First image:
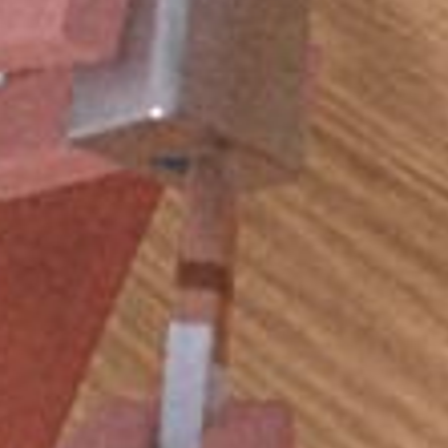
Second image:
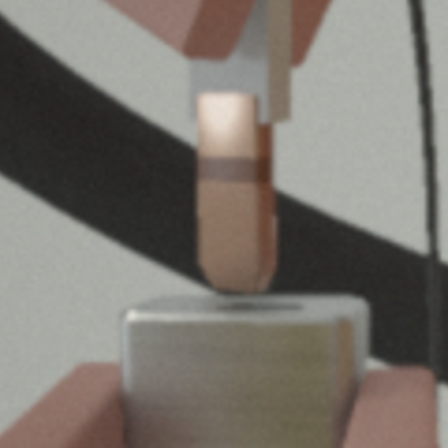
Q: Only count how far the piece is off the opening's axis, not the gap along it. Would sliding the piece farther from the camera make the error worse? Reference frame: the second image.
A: Yes
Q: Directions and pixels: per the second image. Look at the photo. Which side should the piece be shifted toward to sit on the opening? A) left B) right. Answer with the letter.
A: B
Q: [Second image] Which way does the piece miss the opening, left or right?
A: left
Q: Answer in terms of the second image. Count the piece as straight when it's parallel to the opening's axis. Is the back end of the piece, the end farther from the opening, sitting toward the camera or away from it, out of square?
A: Toward the camera
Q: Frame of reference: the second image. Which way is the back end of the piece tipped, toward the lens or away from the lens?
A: Toward the lens
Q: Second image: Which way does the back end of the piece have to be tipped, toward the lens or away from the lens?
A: Away from the lens
